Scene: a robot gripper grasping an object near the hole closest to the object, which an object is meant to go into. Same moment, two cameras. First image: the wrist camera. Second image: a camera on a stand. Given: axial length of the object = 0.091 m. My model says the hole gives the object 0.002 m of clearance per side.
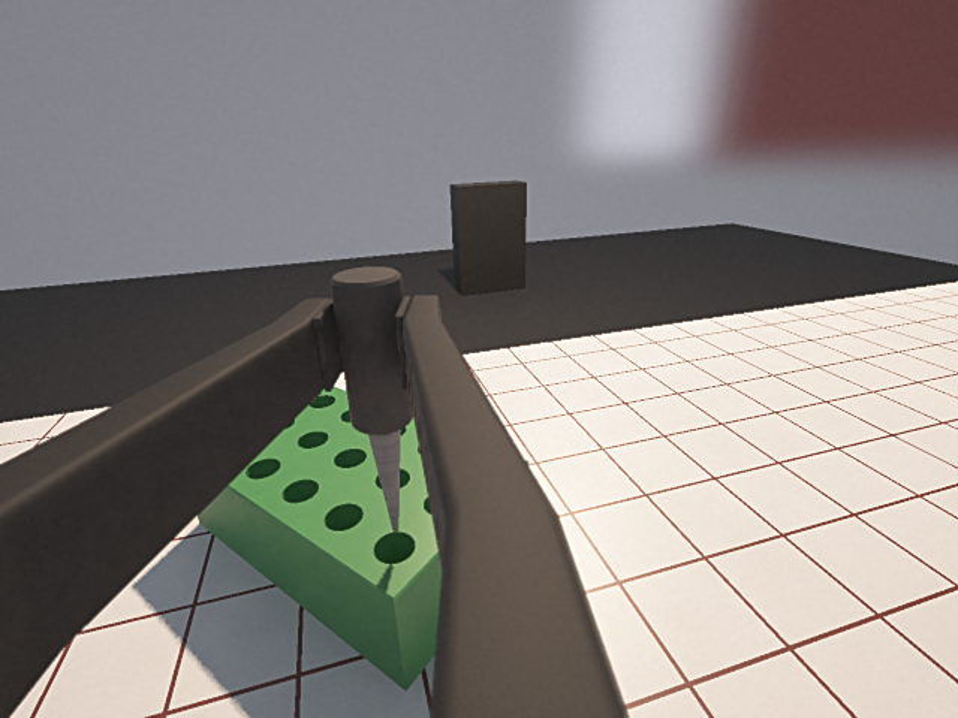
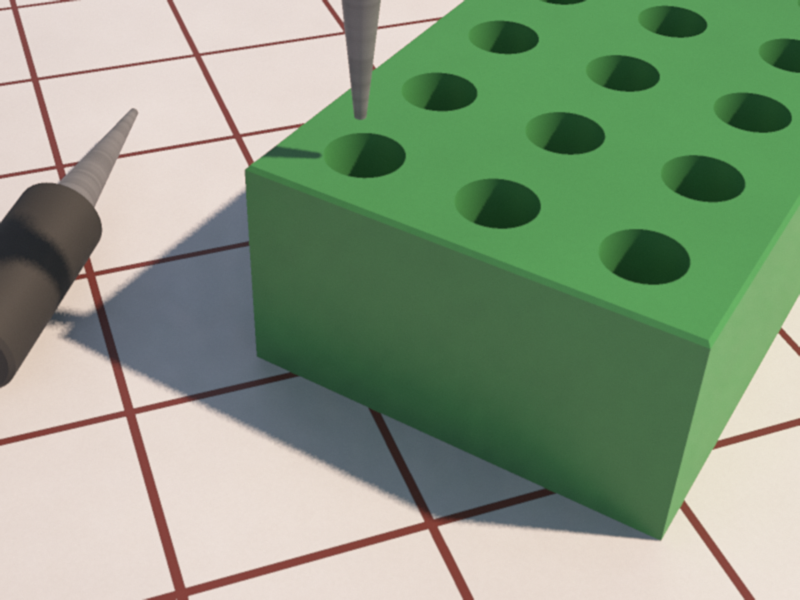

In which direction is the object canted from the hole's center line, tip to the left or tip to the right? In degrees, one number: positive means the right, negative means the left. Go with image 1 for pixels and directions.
0
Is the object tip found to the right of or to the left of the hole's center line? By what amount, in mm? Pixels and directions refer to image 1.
Right, 1 mm
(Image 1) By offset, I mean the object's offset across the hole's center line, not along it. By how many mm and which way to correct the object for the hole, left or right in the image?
1 mm left
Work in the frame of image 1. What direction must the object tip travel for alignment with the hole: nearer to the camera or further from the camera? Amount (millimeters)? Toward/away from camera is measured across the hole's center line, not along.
Further, 1 mm
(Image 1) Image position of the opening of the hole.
[394, 547]
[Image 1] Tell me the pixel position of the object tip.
[395, 530]
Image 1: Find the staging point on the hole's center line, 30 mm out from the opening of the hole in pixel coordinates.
[386, 479]
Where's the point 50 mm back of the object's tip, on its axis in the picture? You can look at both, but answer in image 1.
[381, 405]
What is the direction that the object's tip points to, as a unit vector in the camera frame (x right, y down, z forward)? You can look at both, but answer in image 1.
[0.03, 0.91, 0.40]
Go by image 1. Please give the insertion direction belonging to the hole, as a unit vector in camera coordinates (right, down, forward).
[0.03, 0.91, 0.40]
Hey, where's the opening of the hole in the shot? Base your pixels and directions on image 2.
[364, 154]
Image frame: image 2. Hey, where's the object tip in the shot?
[360, 116]
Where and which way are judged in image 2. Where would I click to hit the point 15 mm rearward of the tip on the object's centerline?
[360, 39]
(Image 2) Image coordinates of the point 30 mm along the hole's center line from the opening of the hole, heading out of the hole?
[366, 2]
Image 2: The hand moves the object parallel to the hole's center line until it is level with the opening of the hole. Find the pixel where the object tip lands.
[359, 159]
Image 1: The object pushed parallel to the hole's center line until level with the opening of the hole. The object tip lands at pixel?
[398, 549]
